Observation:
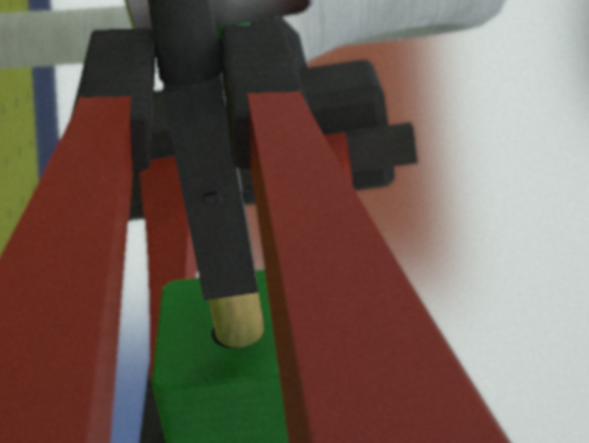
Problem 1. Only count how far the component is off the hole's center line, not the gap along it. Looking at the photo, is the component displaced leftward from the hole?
No
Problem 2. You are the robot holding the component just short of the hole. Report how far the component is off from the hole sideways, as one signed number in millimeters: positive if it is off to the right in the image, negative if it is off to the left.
+0.8 mm
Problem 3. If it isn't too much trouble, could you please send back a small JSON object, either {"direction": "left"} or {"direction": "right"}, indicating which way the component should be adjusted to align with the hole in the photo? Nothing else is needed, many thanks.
{"direction": "left"}
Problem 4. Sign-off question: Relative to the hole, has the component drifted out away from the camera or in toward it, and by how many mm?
In toward the camera, 5.0 mm
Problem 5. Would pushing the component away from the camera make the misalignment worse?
No
